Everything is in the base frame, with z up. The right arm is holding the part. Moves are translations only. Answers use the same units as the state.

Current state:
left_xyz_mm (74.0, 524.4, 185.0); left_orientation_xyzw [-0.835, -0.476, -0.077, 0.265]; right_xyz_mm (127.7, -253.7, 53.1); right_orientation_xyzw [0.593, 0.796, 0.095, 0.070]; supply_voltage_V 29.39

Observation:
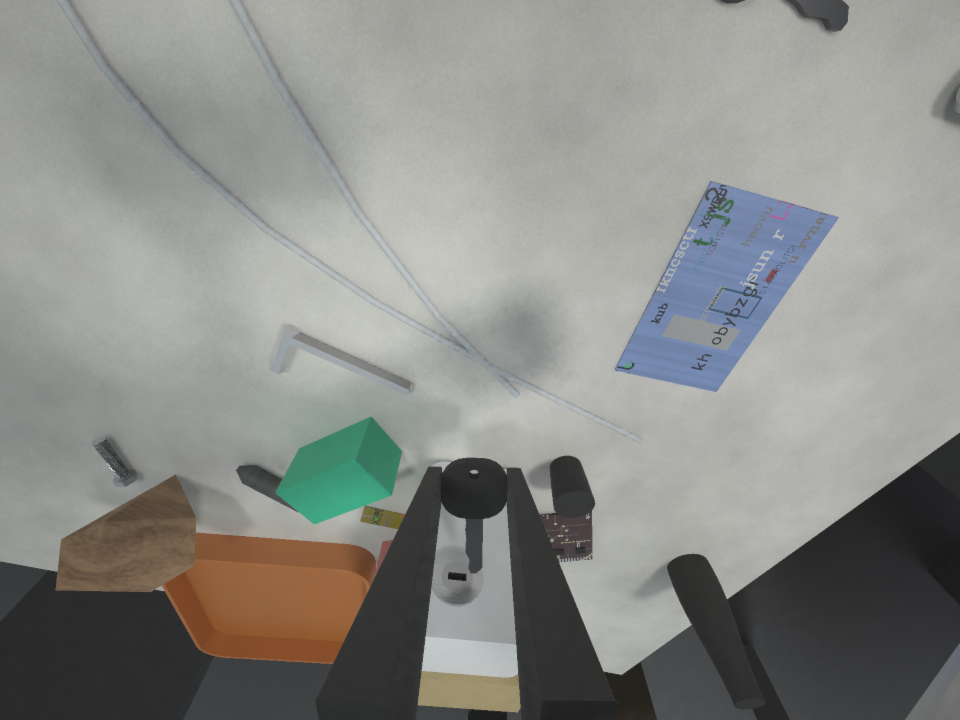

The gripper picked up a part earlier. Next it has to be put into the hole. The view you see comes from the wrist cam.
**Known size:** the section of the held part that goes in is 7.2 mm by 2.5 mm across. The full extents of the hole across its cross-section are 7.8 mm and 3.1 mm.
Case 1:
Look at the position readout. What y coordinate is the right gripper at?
-253.7 mm

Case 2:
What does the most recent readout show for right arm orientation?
[0.593, 0.796, 0.095, 0.070]
